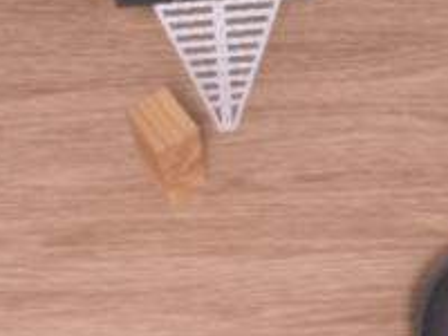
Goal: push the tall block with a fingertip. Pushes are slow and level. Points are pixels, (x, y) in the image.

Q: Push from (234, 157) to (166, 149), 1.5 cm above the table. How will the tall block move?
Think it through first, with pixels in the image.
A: In the image, it goes mostly left.
The center of mass is at (168, 152). Projected to the push's height, it's at (172, 166).
The push's line passes above the center of mass.
Pushing left, above the center of mass, turns it counterclockwise.
Answer: It slides, and turns counterclockwise by about 35° (seen from above).
